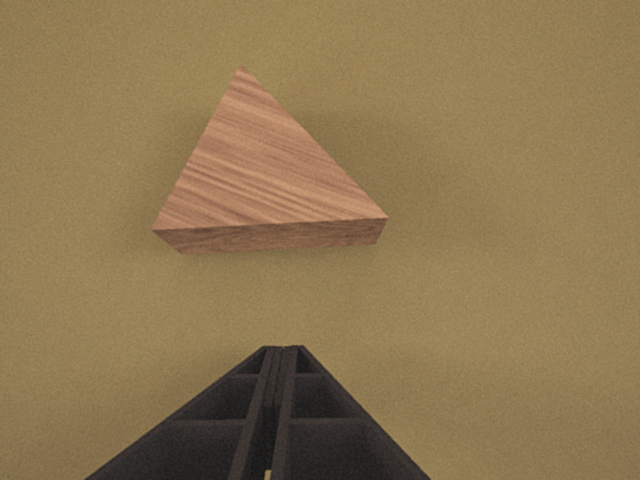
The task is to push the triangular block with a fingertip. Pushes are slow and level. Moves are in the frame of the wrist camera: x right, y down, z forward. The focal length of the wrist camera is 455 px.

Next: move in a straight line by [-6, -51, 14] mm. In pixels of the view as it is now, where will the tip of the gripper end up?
[268, 201]

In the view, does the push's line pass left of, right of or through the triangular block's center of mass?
Through it

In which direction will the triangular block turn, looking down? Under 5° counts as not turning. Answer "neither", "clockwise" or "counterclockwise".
neither

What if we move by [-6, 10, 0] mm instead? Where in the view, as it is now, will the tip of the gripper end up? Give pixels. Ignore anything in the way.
[263, 407]

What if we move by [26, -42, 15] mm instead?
[368, 227]
